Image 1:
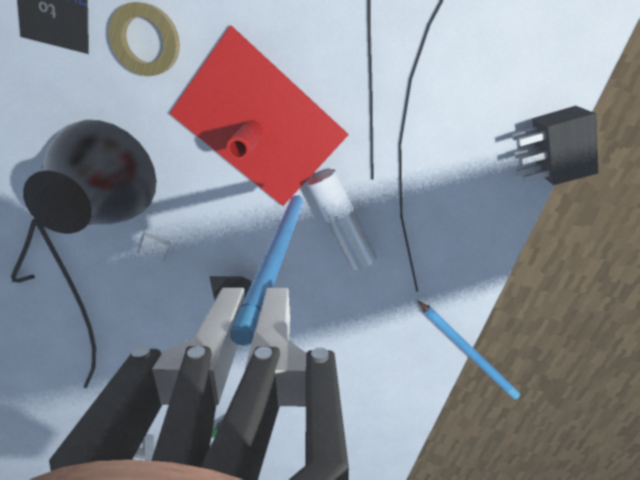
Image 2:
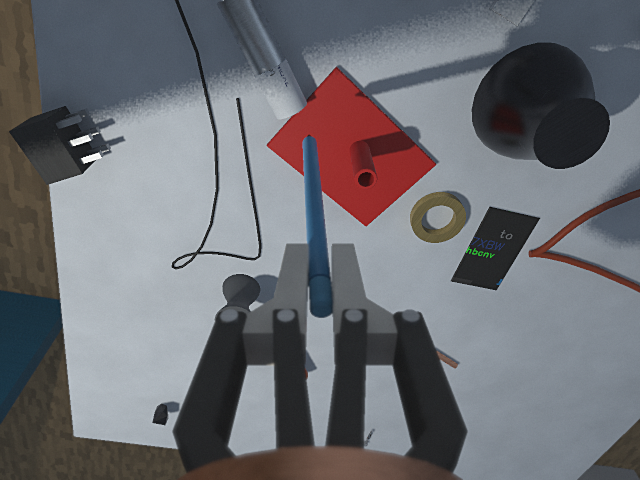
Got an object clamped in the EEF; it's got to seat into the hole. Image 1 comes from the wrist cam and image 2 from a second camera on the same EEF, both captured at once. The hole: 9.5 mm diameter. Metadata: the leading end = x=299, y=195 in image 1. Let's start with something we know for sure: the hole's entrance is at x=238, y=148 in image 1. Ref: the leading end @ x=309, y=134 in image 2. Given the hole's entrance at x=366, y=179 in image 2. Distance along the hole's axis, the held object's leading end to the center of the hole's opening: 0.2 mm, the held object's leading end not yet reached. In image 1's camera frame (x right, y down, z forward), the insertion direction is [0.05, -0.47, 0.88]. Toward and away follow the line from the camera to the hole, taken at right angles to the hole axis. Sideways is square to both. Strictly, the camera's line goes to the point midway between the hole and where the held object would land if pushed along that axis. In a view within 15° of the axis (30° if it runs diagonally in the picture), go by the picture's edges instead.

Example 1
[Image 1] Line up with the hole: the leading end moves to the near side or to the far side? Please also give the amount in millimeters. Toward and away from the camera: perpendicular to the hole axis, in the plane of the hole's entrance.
near side, 8 mm
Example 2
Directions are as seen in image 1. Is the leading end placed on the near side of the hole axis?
no
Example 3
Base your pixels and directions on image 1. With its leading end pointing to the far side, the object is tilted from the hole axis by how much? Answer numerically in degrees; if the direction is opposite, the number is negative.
+1
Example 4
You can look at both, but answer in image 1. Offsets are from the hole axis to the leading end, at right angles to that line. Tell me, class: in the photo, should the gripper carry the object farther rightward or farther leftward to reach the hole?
It should carry it farther leftward.
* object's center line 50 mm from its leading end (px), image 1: x=285, y=229
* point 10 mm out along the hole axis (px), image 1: x=234, y=153
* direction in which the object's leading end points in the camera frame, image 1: [0.08, -0.43, 0.90]
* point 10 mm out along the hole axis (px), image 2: x=367, y=187
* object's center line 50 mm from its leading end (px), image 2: x=312, y=178
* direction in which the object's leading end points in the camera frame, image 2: [-0.05, -0.59, 0.81]
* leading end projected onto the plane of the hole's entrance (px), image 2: x=309, y=134
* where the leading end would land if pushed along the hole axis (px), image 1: x=299, y=195
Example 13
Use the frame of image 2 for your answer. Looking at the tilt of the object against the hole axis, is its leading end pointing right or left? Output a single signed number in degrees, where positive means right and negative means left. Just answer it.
-2
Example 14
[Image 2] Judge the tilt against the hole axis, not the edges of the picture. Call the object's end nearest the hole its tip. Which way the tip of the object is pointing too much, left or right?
It points too much to the left.
